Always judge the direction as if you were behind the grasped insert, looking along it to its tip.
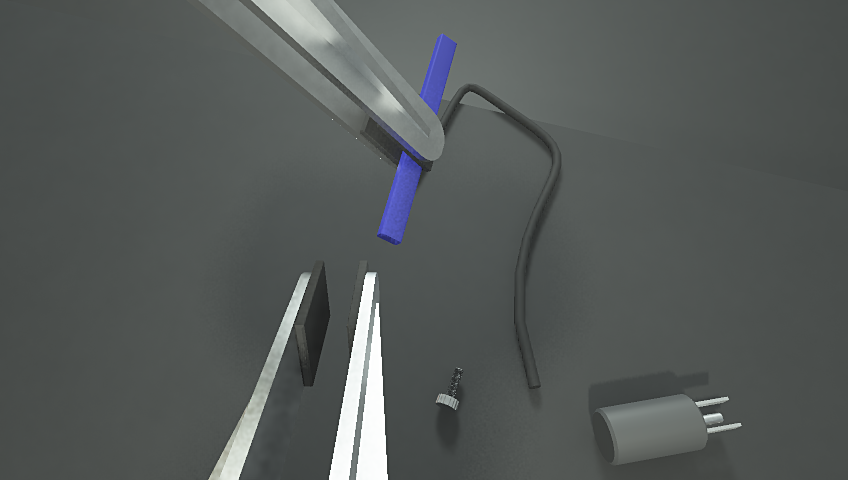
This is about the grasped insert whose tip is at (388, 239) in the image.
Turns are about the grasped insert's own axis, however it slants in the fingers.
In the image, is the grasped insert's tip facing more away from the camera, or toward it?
toward
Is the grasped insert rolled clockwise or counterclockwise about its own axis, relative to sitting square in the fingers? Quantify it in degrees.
18° clockwise
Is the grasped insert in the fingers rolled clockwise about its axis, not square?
yes
